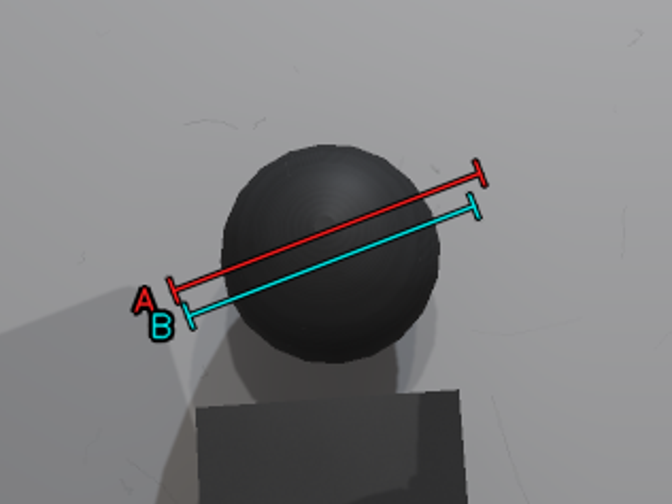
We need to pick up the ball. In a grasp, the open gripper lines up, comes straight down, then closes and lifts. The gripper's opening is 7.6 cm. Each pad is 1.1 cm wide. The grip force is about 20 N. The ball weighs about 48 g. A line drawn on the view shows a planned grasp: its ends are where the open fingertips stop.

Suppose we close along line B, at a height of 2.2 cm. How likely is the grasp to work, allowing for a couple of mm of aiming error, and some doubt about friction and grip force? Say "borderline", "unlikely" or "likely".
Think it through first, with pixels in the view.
Open fingertips: [188, 316] and [473, 206]
Way in: clear.
The fingers overlap it by 3.2 cm from their tips.
Width at the pads: 5.3 cm
Once gripped, the pads press on it head-on.
Weight: about 48 g
Center of mass: [330, 254], 0.1 cm horizontally from the middle of where it's gripped
The pads can hold that.
Answer: likely
